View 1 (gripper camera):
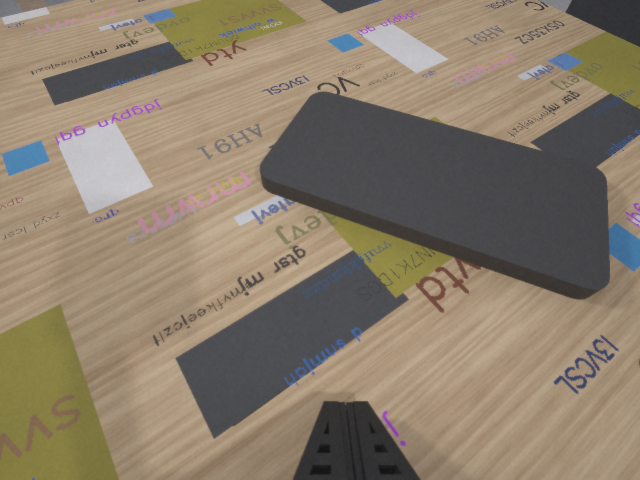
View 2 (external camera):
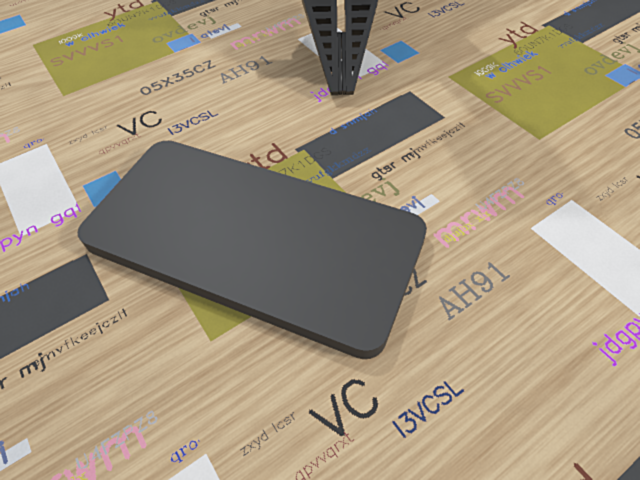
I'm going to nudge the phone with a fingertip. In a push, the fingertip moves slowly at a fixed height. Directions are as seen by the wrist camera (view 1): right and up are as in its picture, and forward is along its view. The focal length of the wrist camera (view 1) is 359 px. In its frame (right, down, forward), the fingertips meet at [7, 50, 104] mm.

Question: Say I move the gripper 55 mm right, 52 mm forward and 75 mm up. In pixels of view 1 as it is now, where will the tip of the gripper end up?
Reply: [463, 182]

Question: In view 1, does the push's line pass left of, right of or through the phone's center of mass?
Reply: Right of it

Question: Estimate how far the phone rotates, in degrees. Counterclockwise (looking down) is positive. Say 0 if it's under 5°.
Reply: 26

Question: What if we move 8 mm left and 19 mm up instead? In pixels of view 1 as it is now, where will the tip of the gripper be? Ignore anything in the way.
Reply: [316, 347]
